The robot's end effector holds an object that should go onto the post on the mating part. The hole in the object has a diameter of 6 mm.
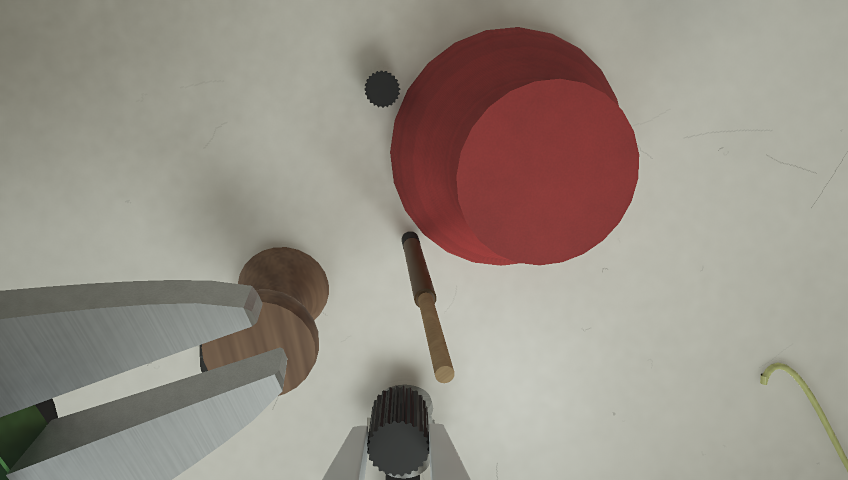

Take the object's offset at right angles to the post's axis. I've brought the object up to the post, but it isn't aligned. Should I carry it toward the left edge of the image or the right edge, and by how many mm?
The right edge, 14 mm
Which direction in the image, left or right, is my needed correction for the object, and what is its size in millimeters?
Right, 14 mm
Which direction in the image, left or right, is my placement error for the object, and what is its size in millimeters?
Left, 14 mm
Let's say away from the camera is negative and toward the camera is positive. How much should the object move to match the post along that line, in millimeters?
+7 mm
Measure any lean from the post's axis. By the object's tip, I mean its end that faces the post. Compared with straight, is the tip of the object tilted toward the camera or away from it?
The tip is tilted 6° away from the camera.
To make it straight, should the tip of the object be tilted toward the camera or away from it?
The tip should be tilted 6° toward the camera.
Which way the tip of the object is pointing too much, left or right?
It points too much to the right.
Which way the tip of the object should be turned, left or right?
It should be turned to the left.
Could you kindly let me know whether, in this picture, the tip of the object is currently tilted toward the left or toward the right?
The tip is tilted toward the right.
